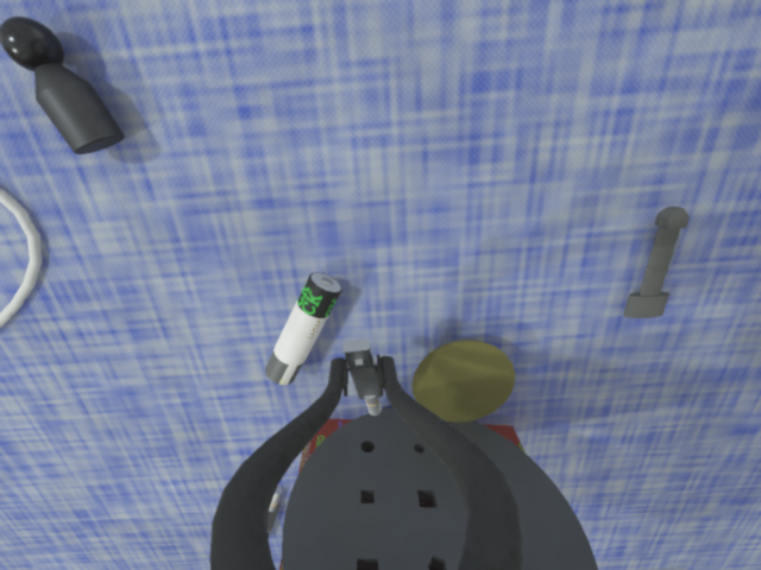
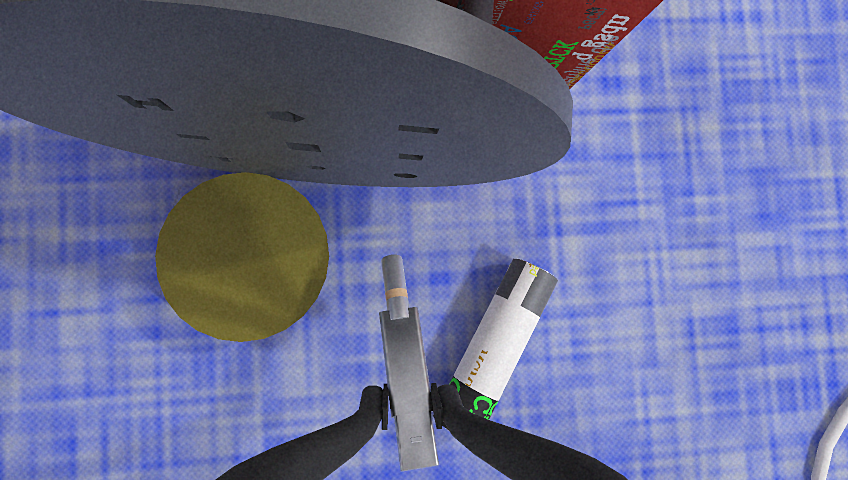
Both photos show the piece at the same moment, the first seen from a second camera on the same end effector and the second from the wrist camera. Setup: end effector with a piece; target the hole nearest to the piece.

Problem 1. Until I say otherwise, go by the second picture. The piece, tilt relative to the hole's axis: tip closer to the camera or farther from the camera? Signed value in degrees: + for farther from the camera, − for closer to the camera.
+23
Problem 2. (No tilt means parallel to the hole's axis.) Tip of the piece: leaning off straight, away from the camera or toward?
Away
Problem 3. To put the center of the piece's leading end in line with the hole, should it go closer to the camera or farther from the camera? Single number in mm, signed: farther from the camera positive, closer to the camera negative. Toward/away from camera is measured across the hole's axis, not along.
-0.1
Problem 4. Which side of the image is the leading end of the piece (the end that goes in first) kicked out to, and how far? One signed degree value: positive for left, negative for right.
11°
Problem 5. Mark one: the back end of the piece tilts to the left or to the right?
right
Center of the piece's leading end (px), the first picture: [375, 409]
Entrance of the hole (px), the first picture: [367, 446]
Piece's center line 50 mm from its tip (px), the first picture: [360, 360]
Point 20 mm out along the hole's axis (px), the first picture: [369, 419]
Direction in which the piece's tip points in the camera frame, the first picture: [0.13, 0.67, 0.73]
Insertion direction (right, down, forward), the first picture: [-0.06, 0.91, 0.42]
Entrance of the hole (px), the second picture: [405, 175]
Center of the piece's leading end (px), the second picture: [391, 258]
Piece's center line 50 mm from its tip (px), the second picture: [413, 424]
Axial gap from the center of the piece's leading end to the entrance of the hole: 26.8 mm
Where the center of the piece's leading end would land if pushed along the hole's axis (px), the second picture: [398, 175]
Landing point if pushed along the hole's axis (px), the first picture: [371, 446]
